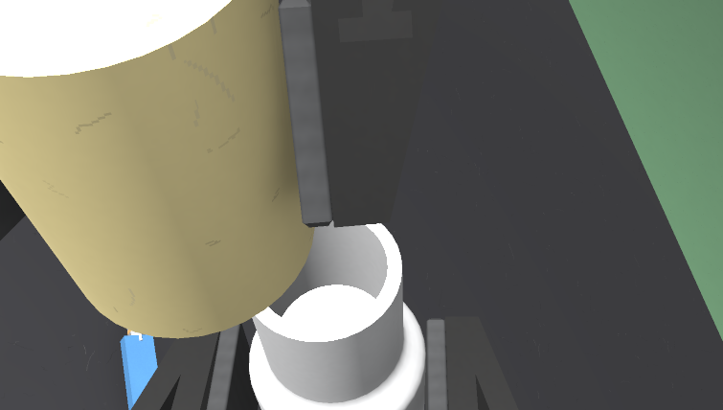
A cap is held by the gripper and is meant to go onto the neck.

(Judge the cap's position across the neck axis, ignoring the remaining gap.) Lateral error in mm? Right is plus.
-9.8 mm

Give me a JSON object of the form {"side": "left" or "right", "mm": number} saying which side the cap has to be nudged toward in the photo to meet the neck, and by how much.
{"side": "right", "mm": 9.8}
